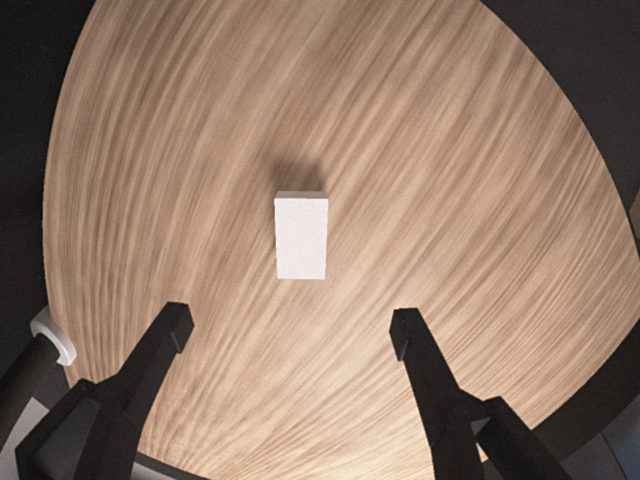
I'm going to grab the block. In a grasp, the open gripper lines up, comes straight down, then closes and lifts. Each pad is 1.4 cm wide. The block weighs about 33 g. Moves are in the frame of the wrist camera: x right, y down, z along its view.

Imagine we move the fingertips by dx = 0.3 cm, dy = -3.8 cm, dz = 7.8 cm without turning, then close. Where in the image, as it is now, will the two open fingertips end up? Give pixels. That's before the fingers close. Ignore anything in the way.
(241, 234) and (367, 236)

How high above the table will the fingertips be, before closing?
0.8 cm

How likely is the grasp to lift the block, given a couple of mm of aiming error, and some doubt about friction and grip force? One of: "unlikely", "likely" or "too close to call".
likely
